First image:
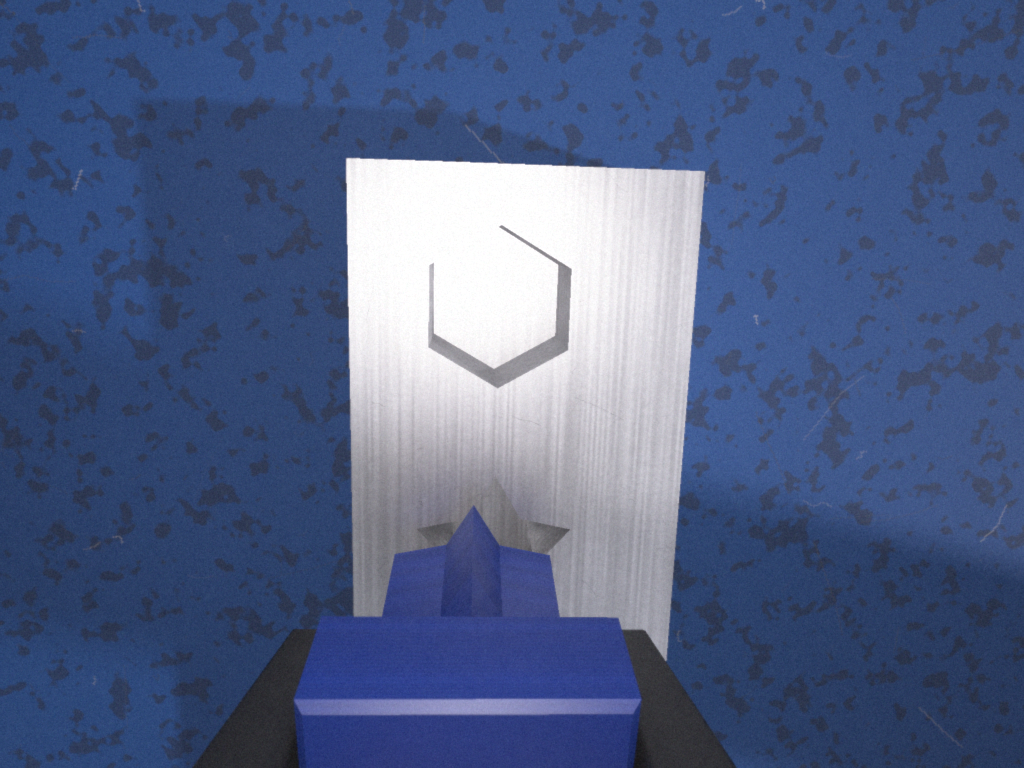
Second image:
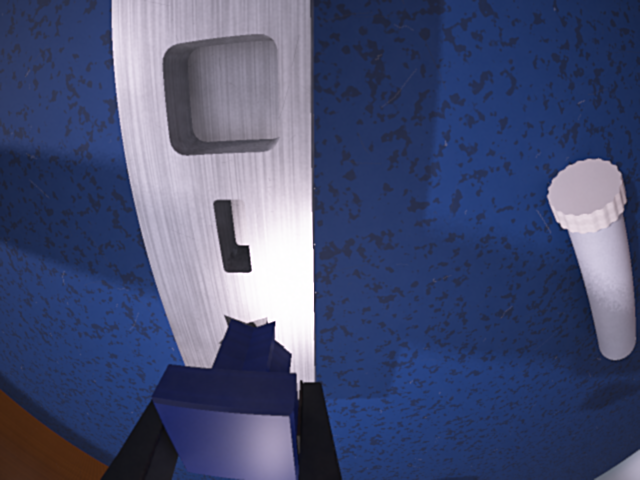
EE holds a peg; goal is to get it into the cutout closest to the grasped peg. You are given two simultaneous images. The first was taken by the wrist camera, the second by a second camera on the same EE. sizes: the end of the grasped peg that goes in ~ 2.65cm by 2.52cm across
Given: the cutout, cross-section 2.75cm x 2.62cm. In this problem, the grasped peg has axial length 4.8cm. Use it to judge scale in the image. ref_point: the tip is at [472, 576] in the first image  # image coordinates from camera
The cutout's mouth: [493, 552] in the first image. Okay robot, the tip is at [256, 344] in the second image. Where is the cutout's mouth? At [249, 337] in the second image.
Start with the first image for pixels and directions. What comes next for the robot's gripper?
Swing the peg's rear end 8 degrees towards the camera, pivoting on its tip. Shift the peg 3.9 mm right and 1.8 mm towards the camera. Then push it straight in.
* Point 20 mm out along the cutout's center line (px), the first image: [497, 608]
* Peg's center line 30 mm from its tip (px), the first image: [469, 708]
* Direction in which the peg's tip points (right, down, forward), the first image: [-0.04, -0.33, 0.94]
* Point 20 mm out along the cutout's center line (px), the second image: [240, 377]
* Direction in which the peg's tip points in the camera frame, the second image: [0.00, -0.35, 0.94]
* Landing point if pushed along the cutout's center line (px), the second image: [258, 334]
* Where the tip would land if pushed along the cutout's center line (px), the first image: [472, 562]

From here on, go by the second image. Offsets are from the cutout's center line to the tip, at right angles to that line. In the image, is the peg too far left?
No

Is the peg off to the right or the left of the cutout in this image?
The right
